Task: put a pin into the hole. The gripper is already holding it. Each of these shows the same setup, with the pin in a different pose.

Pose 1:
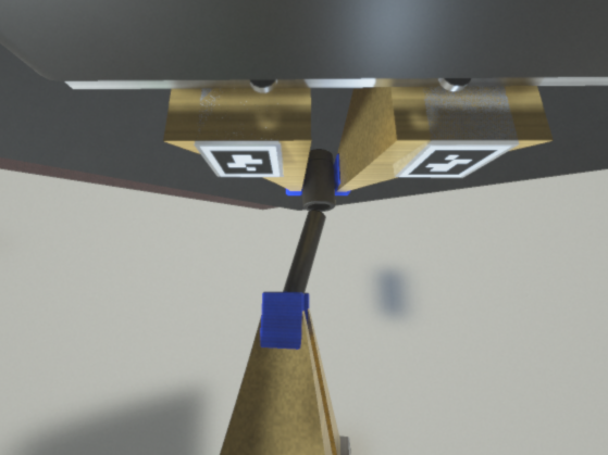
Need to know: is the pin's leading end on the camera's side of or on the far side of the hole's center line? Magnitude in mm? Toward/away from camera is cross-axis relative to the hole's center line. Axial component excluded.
1.6 mm to the far side
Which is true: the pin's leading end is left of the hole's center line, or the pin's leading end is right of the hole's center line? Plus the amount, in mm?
0.8 mm left

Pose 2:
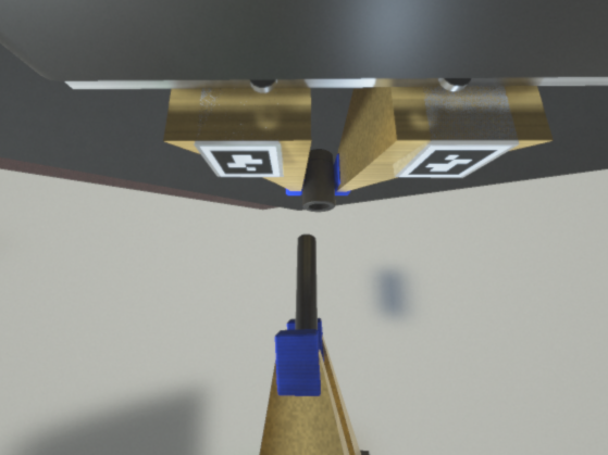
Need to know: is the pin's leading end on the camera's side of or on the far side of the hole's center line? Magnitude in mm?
5.9 mm to the far side
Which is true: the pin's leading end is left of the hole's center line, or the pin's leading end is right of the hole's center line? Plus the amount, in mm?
5.8 mm left

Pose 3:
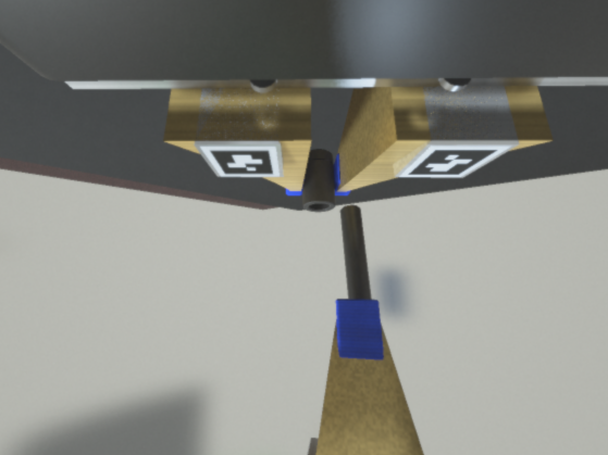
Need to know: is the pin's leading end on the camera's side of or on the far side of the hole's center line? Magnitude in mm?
3.3 mm to the camera's side
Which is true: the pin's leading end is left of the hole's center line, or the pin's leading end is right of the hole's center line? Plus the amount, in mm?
13.2 mm right

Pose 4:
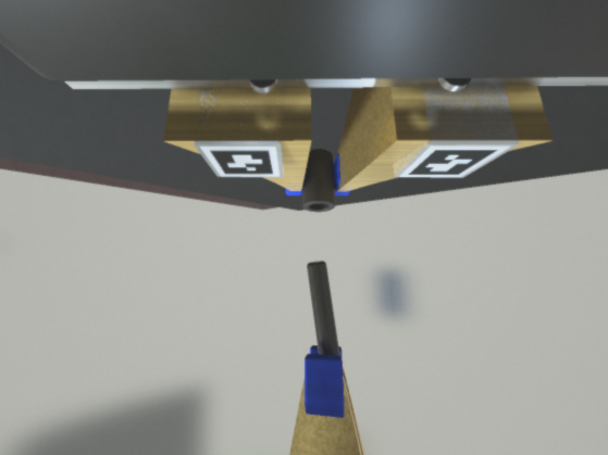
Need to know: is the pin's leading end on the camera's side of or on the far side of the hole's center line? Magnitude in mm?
3.2 mm to the far side
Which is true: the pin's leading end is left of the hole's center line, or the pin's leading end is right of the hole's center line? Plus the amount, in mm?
1.9 mm left

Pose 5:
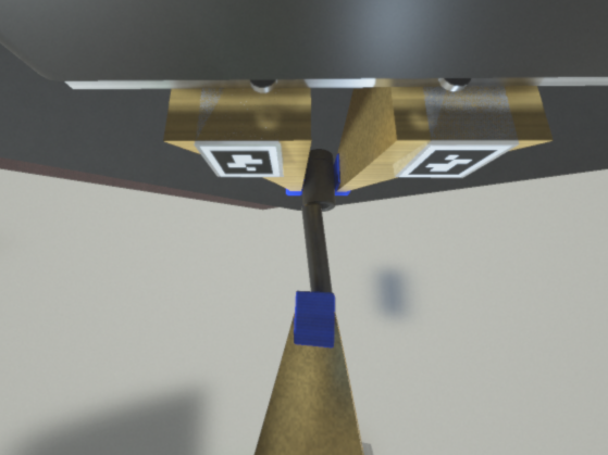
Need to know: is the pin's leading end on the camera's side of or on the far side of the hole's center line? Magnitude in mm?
5.4 mm to the camera's side
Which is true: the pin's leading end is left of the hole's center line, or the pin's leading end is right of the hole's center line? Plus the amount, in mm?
3.5 mm left

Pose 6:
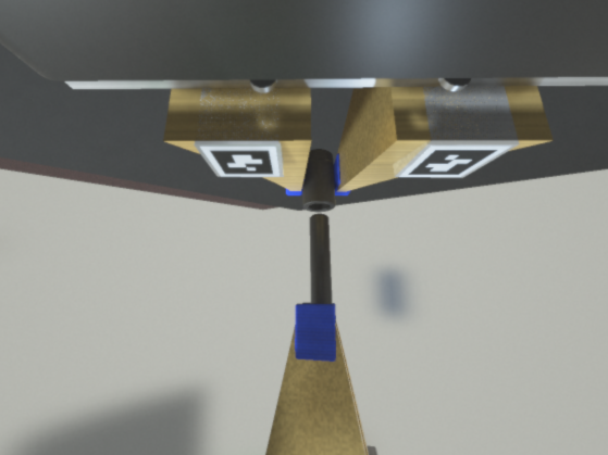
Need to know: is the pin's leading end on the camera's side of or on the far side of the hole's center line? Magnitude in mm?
0.1 mm to the camera's side
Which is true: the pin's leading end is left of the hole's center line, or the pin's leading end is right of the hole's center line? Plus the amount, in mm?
0.1 mm left

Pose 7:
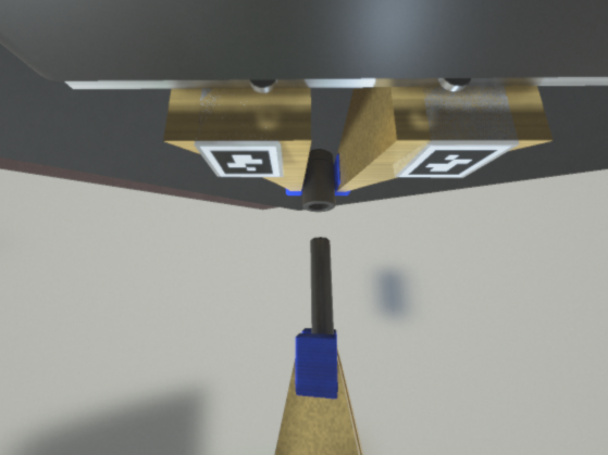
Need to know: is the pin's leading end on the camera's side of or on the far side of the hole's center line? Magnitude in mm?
0.0 mm
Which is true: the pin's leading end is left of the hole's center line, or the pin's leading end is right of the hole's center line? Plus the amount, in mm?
0.0 mm

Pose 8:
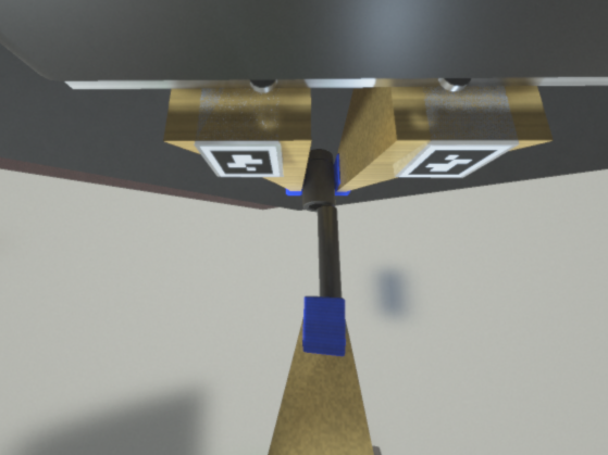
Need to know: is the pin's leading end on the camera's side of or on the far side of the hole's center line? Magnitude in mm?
3.8 mm to the camera's side
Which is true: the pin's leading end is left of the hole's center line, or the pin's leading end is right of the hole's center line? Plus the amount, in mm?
3.5 mm right
